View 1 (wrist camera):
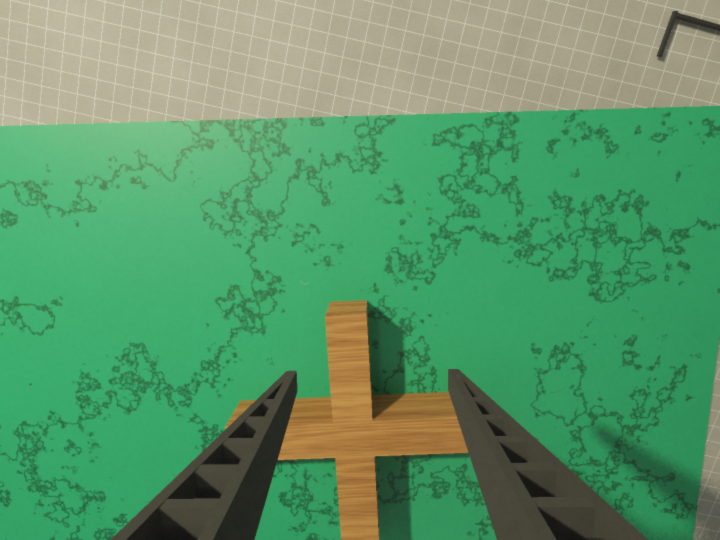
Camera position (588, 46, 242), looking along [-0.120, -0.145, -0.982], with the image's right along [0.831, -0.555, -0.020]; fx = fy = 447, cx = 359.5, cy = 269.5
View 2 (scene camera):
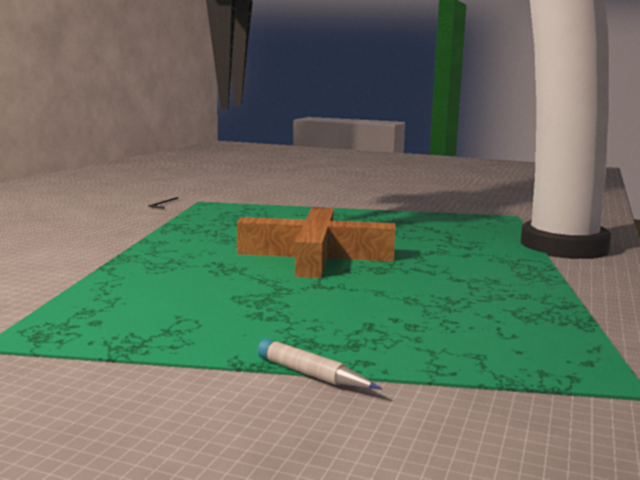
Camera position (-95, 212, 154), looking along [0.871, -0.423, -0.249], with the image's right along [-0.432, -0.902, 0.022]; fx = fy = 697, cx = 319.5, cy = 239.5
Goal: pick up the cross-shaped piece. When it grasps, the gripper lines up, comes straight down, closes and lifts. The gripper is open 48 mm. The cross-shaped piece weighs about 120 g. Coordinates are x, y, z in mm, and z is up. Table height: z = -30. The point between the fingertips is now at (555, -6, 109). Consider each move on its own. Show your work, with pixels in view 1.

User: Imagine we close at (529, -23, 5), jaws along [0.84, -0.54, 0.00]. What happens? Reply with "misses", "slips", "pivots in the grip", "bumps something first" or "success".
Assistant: Open fingertips: (305, 350) and (391, 348)
Their height above the table: 35 mm
Way in: clear.
Between the pads: nothing. They close 3 mm short of it.
Answer: misses

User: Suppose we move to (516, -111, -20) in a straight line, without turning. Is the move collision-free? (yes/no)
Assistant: Path of the gripper's tip: (372, 380) to (409, 452)
Height above the table: 139 mm to 10 mm
After 142 mm, a finger hits the cross-shaped piece at (453, 440).
Answer: no

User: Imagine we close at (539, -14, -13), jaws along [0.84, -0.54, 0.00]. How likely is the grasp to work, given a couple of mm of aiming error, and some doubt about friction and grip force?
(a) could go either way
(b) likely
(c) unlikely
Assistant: Open fingertips: (315, 318) and (396, 317)
Their height above the table: 17 mm
Way in: clear.
The fingers overlap it by 15 mm from their tips.
Width at the pads: 22 mm
Once gripped, the pads press on it head-on.
Weight: about 120 g
Center of mass: (354, 424), 70 mm horizontally from the middle of where it's gripped
The pads can hold that.
Answer: b

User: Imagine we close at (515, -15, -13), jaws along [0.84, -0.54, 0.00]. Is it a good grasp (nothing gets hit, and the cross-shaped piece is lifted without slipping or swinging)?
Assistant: Open fingertips: (283, 340) and (363, 339)
Their height above the table: 17 mm
Way in: a finger hits the cross-shaped piece at (368, 351).
Answer: No.

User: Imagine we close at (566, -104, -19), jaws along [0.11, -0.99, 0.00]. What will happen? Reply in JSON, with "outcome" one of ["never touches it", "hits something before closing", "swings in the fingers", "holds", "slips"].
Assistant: Open fingertips: (447, 378) and (494, 432)
Their height above the table: 11 mm
Way in: clear.
The fingers overlap it by 21 mm from their tips.
They meet a corner or a slope.
That's too steep for friction to hold.
Answer: {"outcome": "slips"}
